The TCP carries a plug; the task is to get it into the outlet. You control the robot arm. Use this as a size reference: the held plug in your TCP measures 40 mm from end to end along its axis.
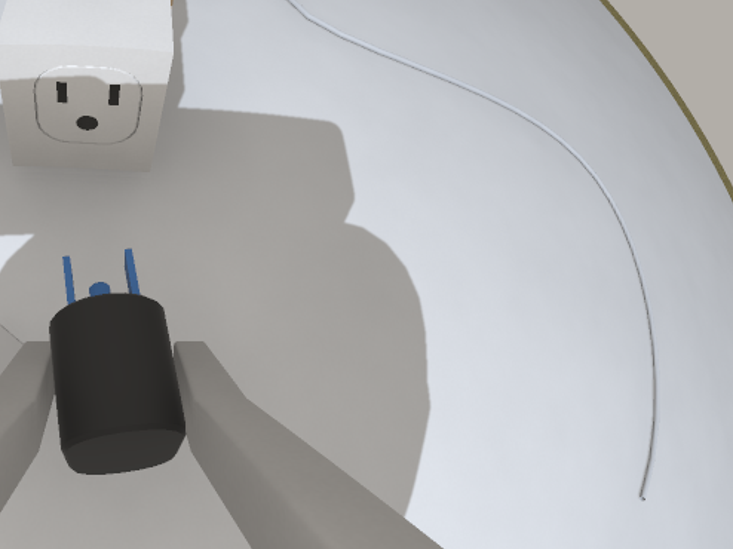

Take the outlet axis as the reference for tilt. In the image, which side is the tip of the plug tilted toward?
Left
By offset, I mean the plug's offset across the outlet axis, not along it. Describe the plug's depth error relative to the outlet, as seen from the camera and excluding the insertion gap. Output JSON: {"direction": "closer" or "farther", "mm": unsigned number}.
{"direction": "farther", "mm": 4.6}
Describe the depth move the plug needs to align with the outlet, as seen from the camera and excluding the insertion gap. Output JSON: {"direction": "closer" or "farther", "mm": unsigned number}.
{"direction": "closer", "mm": 4.6}
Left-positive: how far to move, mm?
5.1 mm
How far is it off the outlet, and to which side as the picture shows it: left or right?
5.1 mm to the right
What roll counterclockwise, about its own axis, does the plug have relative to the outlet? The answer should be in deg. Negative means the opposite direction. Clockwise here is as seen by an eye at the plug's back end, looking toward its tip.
3
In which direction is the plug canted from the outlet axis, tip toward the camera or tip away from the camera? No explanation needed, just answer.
Away
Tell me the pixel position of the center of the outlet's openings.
x=87, y=107
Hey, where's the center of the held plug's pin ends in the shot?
x=98, y=272
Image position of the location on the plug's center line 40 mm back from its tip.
x=124, y=453
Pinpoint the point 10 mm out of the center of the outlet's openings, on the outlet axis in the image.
x=85, y=136
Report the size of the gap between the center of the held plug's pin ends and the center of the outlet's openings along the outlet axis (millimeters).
44.6 mm
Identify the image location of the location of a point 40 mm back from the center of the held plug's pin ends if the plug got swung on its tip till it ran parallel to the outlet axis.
x=89, y=458
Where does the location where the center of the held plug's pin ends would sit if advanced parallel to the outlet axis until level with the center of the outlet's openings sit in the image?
x=106, y=121
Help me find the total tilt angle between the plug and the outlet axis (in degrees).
11°
